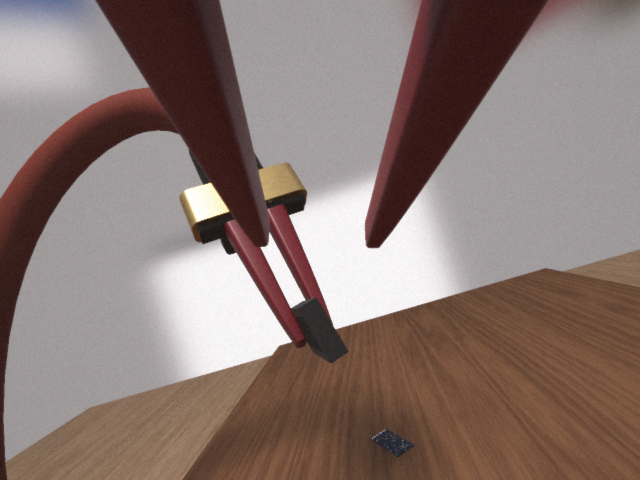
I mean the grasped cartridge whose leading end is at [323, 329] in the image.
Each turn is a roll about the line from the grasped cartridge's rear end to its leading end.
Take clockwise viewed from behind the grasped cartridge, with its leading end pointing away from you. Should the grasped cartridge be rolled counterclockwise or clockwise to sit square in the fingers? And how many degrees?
counterclockwise, 8.2°
